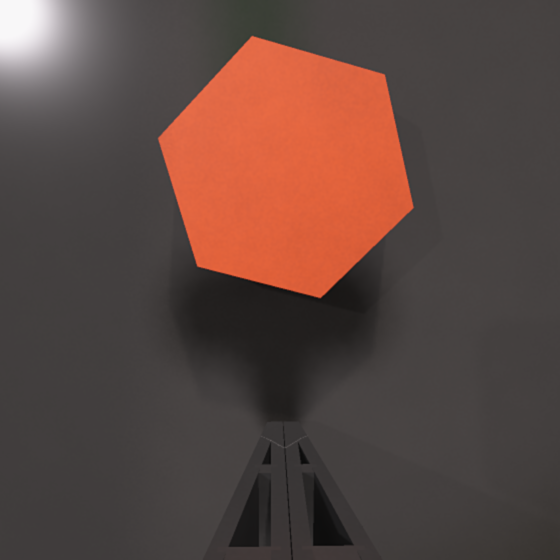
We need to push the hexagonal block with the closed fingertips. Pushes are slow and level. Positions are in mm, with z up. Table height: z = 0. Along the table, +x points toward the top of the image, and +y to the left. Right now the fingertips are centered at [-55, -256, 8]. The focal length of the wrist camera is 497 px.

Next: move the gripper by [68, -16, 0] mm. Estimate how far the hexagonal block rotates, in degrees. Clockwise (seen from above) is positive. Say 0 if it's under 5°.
-41

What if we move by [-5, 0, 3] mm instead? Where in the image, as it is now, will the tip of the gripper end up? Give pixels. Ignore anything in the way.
[283, 470]
